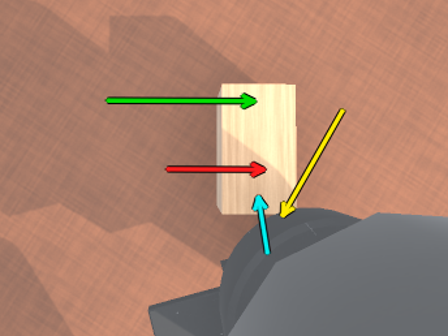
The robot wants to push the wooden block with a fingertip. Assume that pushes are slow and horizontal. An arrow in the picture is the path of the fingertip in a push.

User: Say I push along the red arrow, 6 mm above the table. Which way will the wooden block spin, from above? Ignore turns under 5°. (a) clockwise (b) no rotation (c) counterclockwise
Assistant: c

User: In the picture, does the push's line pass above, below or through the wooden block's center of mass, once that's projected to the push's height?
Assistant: Below it

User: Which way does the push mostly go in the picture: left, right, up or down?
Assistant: right
